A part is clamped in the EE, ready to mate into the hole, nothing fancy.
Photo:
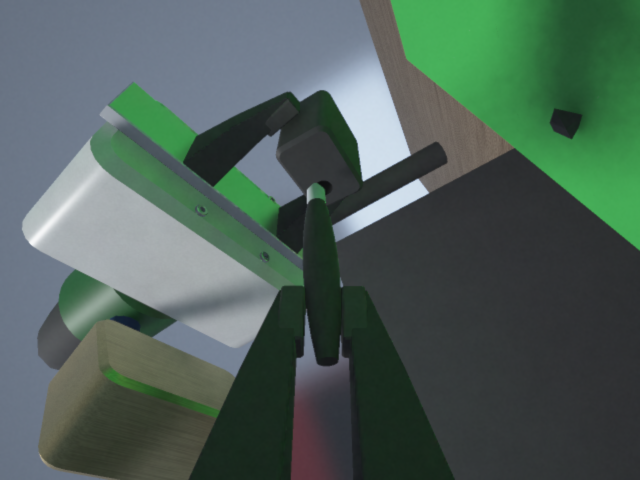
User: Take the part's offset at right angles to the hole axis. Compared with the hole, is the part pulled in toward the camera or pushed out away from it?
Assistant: Pulled in
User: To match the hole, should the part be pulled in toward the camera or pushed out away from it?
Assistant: Pushed out
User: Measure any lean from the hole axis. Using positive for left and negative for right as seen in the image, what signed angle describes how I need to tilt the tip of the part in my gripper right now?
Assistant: -4°
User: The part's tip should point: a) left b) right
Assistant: b
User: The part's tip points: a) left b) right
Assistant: a
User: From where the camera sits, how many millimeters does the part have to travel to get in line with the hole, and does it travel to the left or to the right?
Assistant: 3.1 mm, to the right
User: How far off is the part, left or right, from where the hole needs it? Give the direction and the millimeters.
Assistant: 3.1 mm left
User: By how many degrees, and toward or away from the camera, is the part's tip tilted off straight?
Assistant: 3 degrees, toward the camera.
